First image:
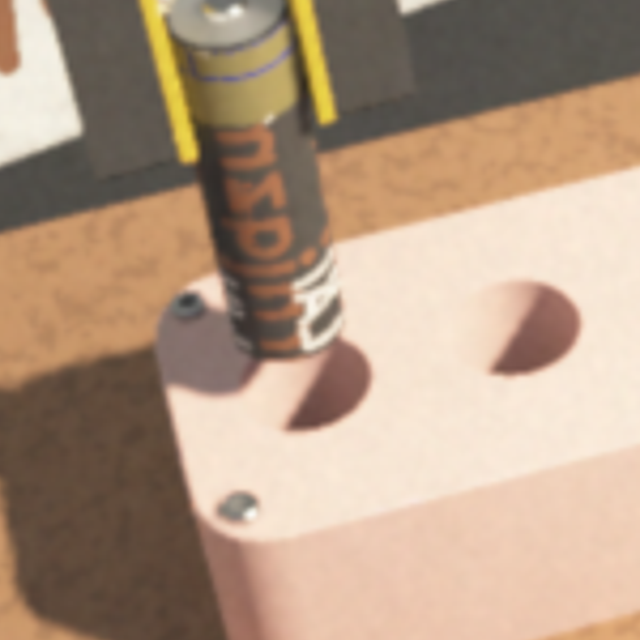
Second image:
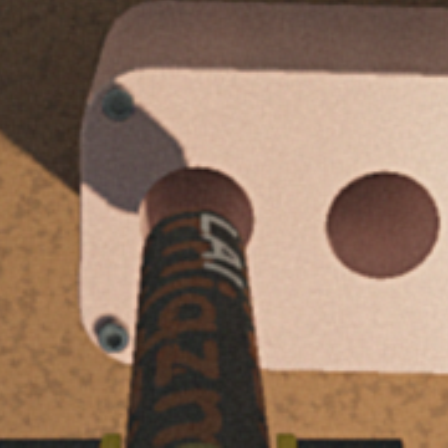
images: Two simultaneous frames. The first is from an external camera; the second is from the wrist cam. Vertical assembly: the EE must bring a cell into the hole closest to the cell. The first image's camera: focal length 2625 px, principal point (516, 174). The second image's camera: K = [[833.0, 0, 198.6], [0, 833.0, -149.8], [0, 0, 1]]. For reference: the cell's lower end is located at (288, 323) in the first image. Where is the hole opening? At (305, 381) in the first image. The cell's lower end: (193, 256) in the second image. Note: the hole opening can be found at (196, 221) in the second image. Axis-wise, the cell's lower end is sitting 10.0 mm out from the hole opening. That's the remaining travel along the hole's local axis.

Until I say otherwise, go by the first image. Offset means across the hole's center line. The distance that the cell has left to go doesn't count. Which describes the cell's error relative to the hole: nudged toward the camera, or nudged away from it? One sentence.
It's nudged away from the camera.
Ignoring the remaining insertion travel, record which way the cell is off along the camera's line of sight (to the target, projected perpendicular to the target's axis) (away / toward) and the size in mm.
Away, 1 mm
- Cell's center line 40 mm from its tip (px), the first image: (239, 77)
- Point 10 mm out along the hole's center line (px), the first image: (293, 326)
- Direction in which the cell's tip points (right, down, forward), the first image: [0.08, 0.74, 0.67]
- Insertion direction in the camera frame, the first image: [0.09, 0.73, 0.68]
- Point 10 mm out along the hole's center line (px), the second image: (197, 262)
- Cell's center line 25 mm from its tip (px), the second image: (196, 398)
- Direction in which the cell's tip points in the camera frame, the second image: [-0.02, -0.11, 0.99]
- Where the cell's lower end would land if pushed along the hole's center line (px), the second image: (193, 215)
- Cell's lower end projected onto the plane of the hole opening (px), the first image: (300, 378)
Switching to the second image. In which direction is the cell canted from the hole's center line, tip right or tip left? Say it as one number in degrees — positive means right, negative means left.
-0.5
